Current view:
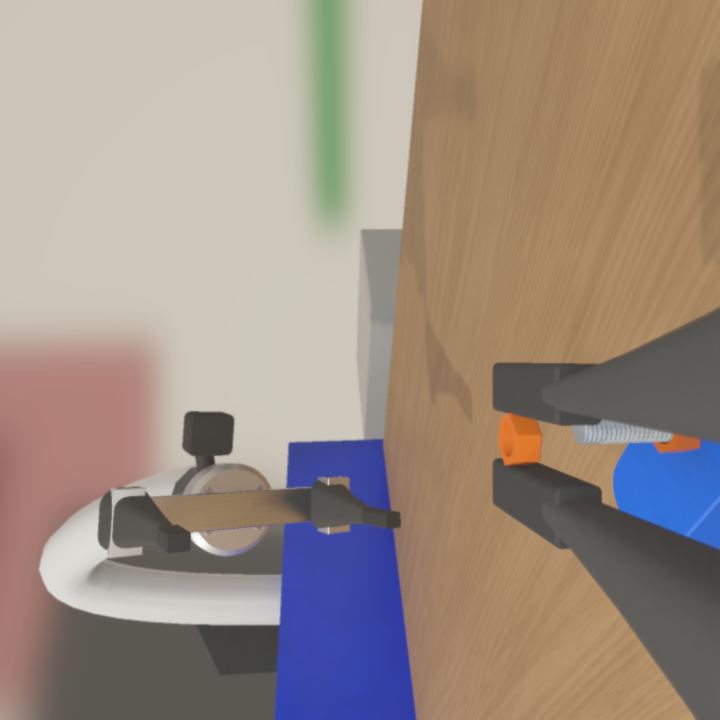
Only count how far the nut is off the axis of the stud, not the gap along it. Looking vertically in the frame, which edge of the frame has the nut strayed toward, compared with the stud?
The bottom edge
